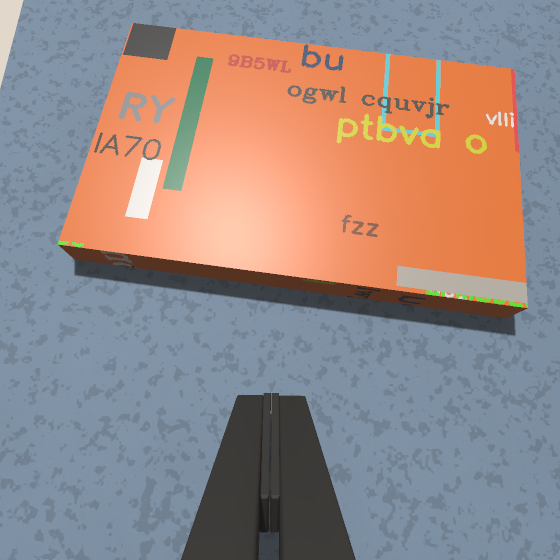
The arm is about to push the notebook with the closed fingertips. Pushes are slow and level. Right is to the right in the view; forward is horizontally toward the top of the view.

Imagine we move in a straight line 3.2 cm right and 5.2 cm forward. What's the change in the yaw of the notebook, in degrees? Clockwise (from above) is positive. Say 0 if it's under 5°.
-12
